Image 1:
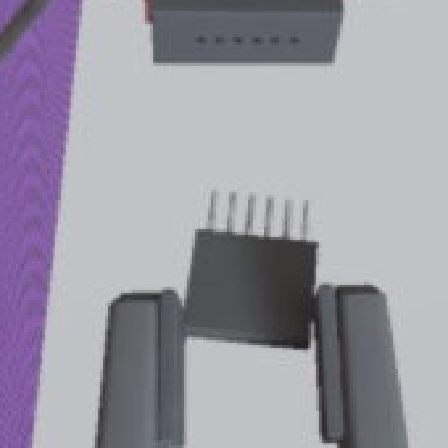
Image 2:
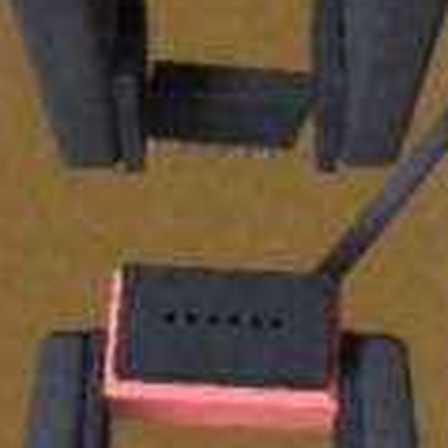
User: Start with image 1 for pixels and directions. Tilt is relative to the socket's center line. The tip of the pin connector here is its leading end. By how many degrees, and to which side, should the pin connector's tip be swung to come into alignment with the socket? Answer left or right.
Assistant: 8 degrees, left
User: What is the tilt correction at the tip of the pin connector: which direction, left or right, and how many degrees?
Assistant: Left, 8°
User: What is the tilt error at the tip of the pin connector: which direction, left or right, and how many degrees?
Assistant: Right, 8°
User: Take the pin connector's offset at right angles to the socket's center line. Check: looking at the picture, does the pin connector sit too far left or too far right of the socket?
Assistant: Too far right
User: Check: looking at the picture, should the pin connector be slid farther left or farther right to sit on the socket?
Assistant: Farther left
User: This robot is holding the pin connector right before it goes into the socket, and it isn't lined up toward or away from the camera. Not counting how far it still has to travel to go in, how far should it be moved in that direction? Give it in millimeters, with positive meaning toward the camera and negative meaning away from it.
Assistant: +15 mm
